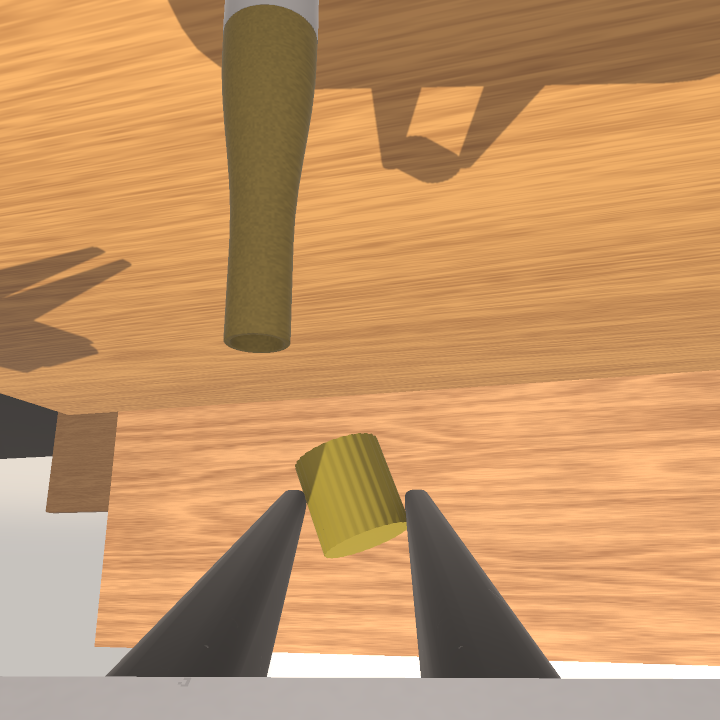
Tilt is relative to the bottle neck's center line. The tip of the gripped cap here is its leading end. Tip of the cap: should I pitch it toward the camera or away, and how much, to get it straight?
Toward, 11°
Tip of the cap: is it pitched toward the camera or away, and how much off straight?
Away, 11°
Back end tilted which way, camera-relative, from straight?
Toward the camera.
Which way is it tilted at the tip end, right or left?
left
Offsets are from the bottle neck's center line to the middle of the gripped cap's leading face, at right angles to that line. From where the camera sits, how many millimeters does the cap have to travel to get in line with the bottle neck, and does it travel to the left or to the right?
14.2 mm, to the left
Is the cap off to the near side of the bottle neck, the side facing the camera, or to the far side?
far
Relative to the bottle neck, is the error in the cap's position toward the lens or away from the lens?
Away from the lens
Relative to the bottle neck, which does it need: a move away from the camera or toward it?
toward
